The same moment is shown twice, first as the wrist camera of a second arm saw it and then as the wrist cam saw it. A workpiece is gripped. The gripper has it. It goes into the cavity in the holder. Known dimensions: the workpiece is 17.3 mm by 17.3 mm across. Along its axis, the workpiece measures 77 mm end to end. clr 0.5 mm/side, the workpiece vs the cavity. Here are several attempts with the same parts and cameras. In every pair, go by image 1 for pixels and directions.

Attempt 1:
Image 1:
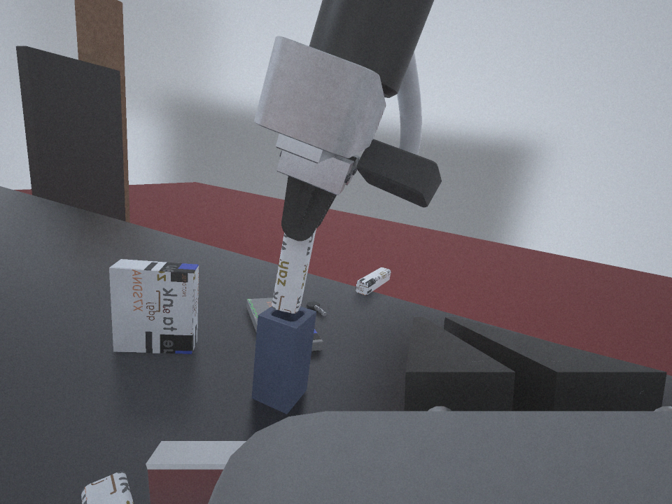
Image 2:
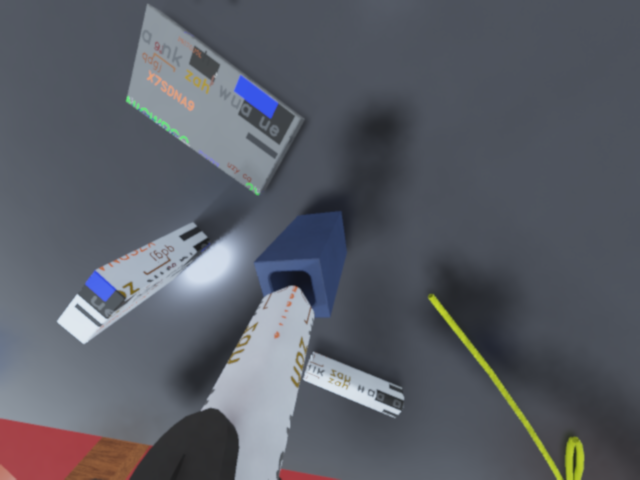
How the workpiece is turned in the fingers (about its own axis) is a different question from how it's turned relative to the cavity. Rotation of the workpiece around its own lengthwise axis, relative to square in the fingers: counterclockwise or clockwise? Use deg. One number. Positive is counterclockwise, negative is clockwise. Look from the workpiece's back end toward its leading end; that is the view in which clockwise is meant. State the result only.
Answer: 3

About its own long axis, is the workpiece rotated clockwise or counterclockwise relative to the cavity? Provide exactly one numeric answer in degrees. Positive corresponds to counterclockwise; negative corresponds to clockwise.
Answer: 18

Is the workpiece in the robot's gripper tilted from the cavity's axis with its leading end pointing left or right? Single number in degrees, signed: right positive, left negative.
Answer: -4

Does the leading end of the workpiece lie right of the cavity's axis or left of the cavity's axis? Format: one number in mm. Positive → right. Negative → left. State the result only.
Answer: -1.6

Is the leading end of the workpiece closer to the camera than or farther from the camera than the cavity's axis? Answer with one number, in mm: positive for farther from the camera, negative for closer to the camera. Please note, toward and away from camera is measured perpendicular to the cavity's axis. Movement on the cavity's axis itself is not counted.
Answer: -3.0
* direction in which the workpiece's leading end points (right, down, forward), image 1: [-0.20, 0.93, 0.30]

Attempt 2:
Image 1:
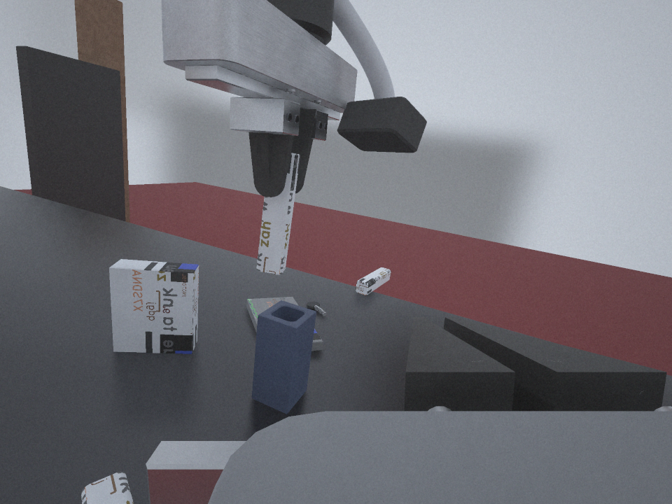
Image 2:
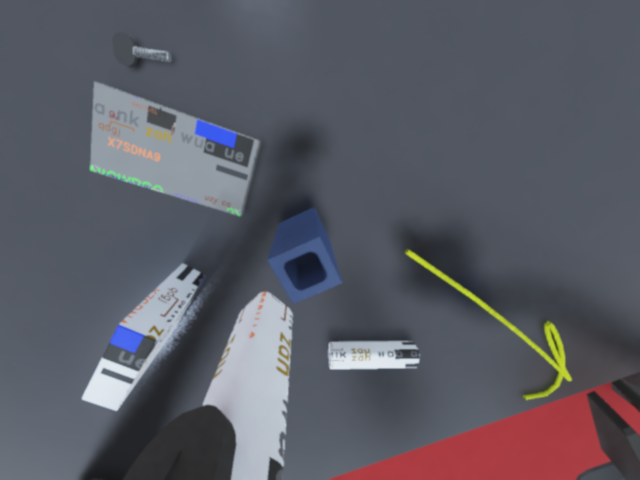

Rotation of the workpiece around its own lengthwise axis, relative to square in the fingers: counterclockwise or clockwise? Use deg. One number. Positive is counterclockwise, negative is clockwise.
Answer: 20

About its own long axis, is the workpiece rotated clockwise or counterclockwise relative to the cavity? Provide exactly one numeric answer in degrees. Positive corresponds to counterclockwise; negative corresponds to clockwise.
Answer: 20

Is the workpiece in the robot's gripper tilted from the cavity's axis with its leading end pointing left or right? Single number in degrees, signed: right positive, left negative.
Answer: -2

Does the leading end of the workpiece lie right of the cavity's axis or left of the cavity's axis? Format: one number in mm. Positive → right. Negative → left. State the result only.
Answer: -13.9

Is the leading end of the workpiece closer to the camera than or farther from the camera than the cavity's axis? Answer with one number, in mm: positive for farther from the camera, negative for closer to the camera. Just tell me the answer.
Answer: 10.2
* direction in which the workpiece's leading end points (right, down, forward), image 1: [-0.15, 0.96, 0.25]

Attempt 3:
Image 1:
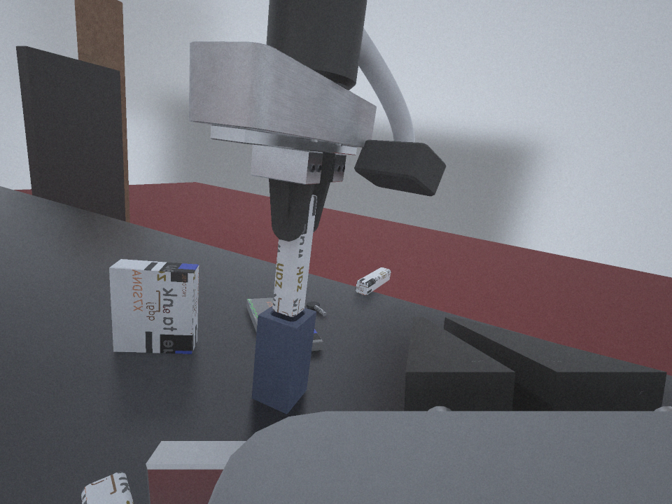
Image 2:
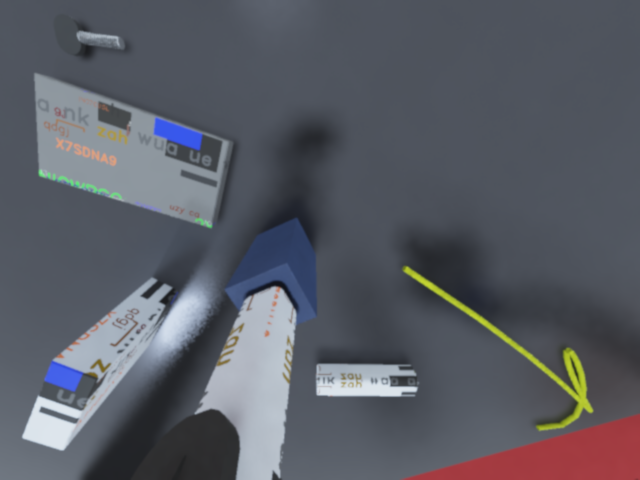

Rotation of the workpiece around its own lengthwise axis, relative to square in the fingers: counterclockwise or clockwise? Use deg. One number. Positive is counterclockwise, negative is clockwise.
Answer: 0

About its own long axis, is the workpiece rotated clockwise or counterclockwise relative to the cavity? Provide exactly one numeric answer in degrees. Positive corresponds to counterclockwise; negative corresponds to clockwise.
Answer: 0

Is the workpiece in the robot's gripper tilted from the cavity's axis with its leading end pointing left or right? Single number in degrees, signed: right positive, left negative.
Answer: 0

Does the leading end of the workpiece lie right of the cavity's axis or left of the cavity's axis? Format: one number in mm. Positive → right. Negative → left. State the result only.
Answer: 0.0

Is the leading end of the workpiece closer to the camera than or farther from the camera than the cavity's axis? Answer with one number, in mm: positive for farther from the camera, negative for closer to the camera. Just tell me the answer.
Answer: 0.0
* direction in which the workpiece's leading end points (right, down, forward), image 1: [-0.12, 0.95, 0.27]

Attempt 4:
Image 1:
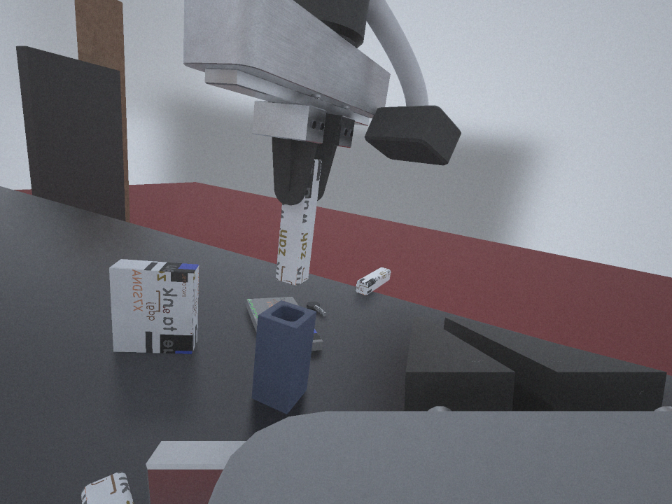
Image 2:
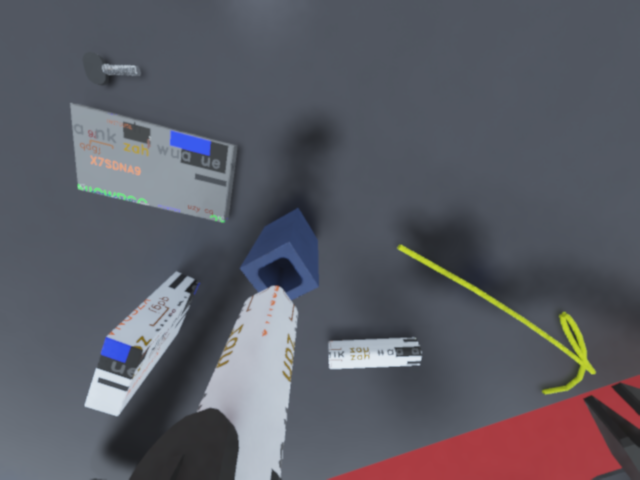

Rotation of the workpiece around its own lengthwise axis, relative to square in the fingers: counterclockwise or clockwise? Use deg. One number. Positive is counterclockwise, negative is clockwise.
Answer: 5

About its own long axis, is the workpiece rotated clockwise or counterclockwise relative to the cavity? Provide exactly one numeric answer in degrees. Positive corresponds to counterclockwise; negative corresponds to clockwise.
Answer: 0

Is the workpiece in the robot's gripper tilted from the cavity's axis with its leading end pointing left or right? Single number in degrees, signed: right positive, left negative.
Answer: 0

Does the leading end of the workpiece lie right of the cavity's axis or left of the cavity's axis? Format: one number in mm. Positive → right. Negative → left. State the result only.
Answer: 0.3

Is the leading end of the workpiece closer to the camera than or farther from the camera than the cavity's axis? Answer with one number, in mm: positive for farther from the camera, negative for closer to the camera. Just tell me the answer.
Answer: 0.2
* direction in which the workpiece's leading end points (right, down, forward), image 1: [-0.12, 0.95, 0.27]

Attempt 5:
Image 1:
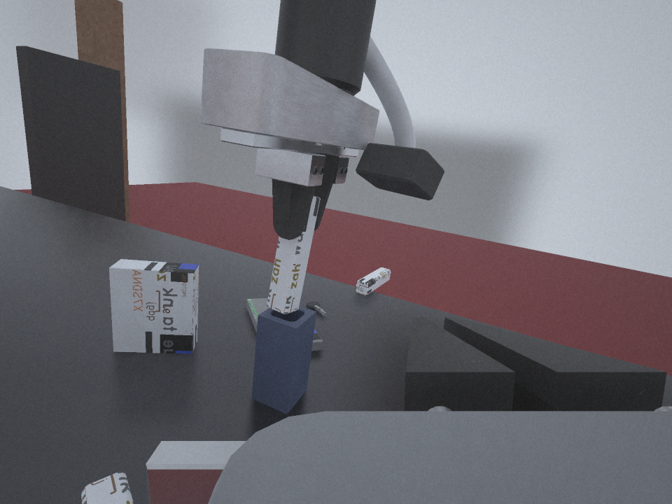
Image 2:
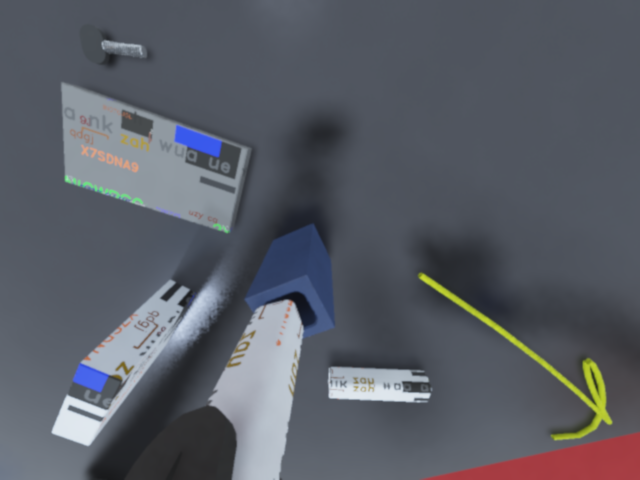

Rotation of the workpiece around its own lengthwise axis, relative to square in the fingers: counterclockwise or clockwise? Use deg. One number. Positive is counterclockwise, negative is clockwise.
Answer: -8

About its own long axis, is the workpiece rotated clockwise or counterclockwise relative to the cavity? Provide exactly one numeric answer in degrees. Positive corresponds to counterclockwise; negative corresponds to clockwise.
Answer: -7

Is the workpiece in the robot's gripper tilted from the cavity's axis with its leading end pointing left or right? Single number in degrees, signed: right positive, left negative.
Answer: -5

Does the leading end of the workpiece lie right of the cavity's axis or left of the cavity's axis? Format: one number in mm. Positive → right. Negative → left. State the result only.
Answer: -4.0

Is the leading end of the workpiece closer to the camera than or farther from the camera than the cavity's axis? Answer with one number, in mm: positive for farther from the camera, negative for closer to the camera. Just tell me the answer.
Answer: 2.4
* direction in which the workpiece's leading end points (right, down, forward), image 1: [-0.20, 0.96, 0.18]

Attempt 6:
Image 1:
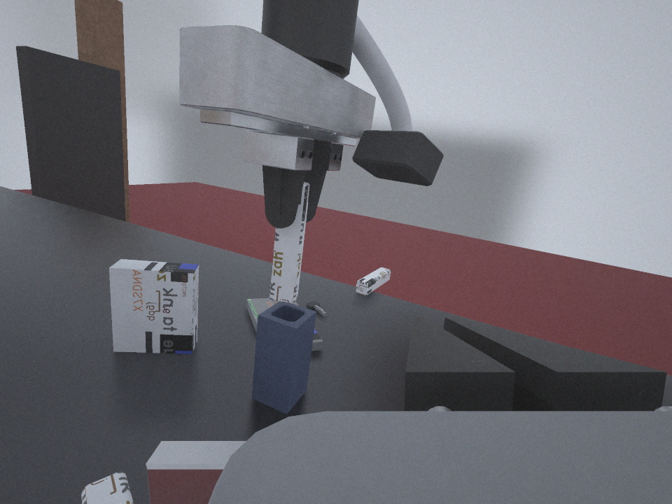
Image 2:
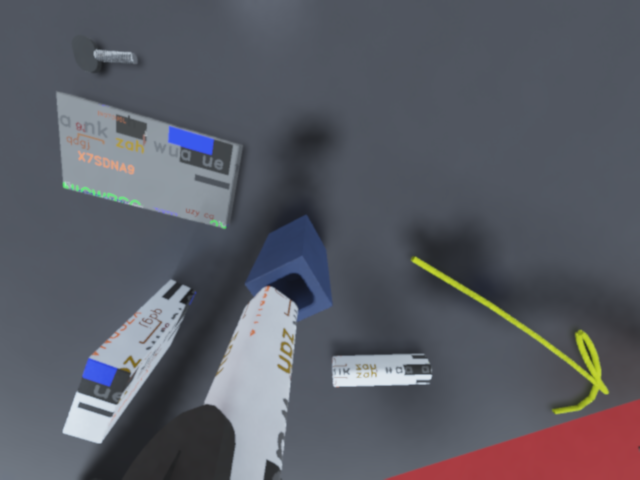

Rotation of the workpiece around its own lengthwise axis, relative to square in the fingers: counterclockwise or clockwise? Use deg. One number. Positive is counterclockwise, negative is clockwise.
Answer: 24

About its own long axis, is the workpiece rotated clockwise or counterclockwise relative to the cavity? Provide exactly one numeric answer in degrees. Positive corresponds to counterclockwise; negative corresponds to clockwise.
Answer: 20

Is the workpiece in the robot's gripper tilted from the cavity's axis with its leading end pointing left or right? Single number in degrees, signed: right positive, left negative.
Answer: 0

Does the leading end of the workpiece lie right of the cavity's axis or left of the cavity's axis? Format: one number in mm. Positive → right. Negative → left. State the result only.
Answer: -3.9

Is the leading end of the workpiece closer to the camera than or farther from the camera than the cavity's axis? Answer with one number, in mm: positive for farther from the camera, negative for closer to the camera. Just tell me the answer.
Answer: 5.4
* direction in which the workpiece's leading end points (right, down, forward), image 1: [-0.13, 0.96, 0.27]
